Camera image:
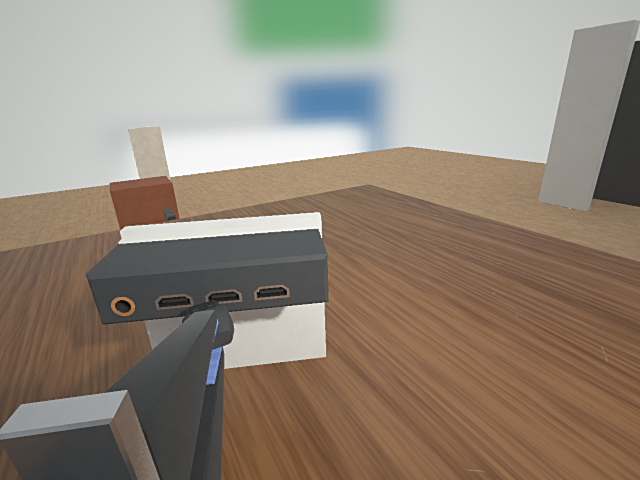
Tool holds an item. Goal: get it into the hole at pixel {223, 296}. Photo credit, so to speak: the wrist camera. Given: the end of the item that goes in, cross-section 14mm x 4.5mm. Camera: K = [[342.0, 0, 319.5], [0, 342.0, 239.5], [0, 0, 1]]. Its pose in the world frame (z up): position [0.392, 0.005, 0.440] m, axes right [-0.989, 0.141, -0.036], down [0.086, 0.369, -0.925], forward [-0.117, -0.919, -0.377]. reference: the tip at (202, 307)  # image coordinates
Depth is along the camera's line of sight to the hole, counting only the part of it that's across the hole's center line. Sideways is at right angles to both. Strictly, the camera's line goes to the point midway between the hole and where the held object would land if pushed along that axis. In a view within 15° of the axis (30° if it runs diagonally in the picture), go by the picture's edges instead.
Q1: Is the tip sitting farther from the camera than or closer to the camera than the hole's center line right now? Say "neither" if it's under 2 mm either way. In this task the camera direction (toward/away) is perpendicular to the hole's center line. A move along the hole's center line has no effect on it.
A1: farther

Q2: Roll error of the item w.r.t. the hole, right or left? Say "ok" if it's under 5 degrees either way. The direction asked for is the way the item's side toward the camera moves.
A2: ok
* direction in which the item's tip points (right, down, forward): [-0.44, -0.34, 0.83]
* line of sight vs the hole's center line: 31.8 degrees
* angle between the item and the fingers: 18.7 degrees

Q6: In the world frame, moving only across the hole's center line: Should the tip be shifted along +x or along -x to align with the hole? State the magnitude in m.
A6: 0.0083 m -x

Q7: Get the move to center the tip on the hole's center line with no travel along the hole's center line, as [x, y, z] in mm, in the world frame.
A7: [-8.3, 0.1, 0.2]
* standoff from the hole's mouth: 0.0070 m

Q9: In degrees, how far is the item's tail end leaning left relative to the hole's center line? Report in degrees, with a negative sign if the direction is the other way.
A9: -17.7

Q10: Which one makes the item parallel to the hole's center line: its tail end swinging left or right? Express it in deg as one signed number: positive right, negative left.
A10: -17.7

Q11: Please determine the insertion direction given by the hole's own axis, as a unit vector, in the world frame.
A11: [-0.02, -1.00, 0.00]
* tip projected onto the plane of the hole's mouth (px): (205, 298)

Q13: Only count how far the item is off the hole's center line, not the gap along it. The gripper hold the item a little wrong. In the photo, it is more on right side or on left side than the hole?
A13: Left side

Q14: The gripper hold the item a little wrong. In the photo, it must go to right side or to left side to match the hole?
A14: Right side
